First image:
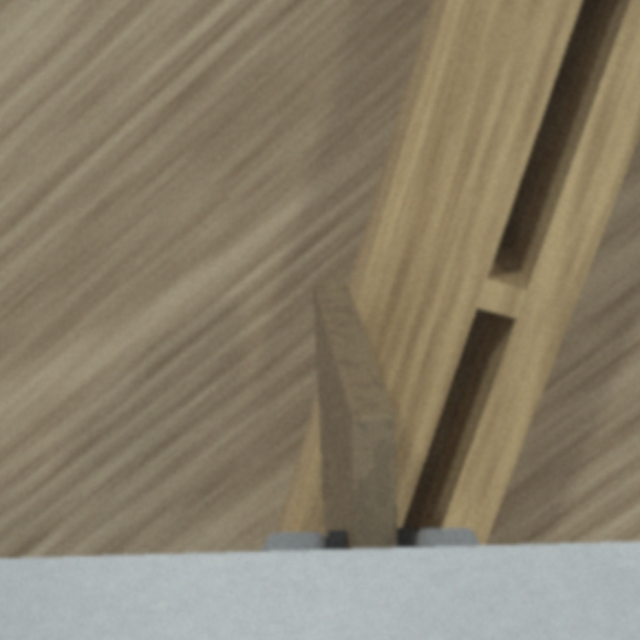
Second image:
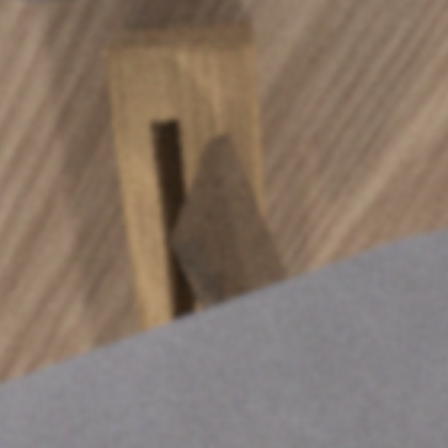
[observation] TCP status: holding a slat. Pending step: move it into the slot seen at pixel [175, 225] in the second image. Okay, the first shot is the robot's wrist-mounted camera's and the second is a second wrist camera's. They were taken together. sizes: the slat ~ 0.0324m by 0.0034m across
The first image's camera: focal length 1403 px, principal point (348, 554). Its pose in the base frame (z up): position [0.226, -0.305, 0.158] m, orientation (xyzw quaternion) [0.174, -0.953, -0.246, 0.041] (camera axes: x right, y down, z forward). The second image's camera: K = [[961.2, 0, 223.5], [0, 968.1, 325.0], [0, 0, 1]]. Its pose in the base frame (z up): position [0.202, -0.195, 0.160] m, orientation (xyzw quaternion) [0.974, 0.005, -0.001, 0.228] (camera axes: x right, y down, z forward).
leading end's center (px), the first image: (335, 430)
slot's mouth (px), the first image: (447, 452)
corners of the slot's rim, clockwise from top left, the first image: (476, 307), (516, 318), (421, 583), (385, 574)
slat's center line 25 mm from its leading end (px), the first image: (362, 536)
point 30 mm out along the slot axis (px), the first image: (465, 590)
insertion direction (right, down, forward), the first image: [0.01, -0.48, 0.88]
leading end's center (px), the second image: (258, 231)
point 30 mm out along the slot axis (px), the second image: (164, 307)
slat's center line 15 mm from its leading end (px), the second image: (250, 275)
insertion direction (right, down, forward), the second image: [0.00, -0.44, 0.90]
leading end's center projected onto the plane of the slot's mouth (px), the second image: (257, 223)
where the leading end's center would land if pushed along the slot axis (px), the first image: (336, 417)
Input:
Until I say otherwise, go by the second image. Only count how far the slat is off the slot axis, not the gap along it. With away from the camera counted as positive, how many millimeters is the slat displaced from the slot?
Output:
-0.7 mm
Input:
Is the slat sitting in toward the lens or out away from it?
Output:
in
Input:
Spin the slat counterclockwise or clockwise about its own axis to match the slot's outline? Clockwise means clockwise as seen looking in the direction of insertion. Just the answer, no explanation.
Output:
clockwise
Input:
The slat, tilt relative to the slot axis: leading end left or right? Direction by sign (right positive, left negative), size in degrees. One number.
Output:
6
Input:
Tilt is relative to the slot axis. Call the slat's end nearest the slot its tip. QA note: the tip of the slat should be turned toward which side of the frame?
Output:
Left
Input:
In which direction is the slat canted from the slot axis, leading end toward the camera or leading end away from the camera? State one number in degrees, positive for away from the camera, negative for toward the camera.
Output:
-3
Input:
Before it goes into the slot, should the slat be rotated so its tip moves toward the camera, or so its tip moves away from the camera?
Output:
It should be rotated so its tip moves away from the camera.
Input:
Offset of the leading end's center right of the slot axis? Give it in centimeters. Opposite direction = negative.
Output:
1.29
